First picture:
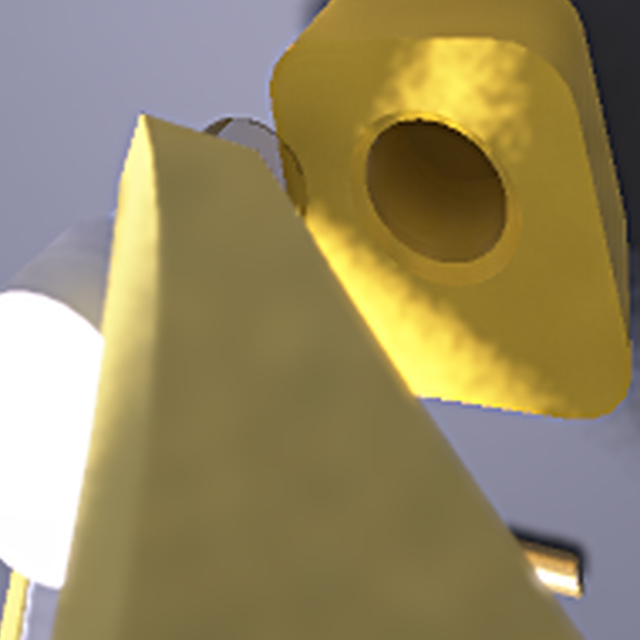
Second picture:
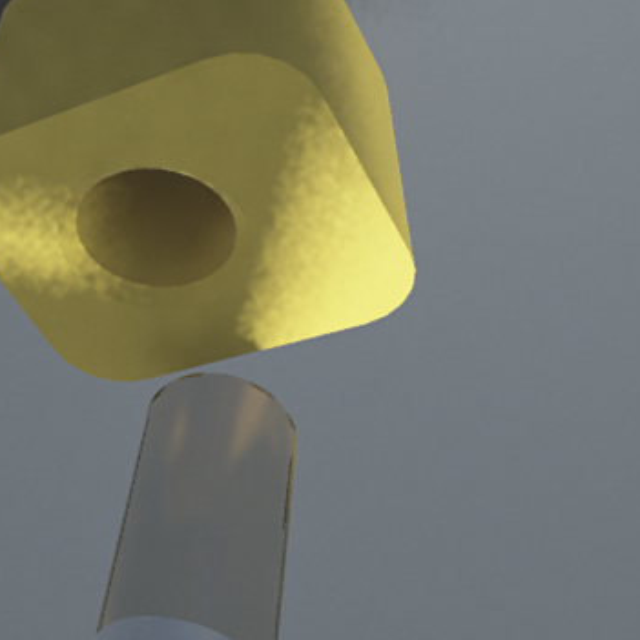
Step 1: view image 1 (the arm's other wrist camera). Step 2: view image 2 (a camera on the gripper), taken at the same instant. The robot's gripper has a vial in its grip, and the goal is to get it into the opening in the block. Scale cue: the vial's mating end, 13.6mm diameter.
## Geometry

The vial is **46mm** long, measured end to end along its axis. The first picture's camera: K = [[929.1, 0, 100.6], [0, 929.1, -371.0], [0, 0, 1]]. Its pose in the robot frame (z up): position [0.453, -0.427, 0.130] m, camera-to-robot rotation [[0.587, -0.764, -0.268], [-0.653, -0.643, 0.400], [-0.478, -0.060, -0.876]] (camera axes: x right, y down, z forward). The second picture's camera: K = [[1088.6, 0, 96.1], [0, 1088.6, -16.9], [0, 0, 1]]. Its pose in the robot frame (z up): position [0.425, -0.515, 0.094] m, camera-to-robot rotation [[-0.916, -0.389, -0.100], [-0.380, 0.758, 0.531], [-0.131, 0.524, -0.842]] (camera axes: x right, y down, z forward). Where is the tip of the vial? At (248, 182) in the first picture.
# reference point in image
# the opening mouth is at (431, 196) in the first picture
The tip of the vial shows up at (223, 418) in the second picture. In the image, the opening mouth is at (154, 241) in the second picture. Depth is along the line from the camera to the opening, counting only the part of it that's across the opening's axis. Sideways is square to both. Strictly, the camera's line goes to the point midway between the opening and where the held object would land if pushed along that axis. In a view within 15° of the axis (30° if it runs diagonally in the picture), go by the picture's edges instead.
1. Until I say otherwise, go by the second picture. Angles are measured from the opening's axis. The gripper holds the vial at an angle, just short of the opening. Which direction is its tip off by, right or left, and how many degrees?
Right, 6 degrees
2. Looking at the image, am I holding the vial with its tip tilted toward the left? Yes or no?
No
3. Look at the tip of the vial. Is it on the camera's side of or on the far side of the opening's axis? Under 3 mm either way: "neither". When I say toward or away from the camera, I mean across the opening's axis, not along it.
far side
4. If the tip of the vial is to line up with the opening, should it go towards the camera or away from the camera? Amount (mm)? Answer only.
17.0 mm towards
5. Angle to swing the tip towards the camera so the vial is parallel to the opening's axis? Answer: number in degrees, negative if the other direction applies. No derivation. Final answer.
0
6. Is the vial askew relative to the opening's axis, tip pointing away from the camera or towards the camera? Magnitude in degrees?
0 degrees
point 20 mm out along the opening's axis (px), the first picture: (392, 308)
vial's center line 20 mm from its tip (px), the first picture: (180, 263)
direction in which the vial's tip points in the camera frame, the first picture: [0.44, 0.16, 0.88]
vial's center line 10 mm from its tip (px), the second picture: (206, 519)
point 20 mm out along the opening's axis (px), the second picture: (130, 442)
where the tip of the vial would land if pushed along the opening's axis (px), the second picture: (224, 378)
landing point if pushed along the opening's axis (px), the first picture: (261, 164)
